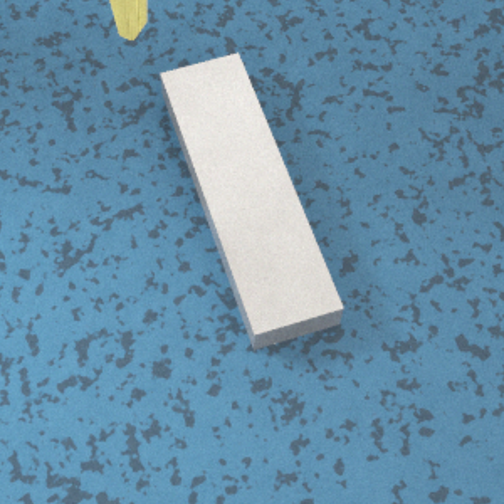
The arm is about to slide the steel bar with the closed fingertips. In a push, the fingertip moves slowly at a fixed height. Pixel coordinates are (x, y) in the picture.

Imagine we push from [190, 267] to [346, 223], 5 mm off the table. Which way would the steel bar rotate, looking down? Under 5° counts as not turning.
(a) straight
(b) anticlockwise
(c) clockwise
b
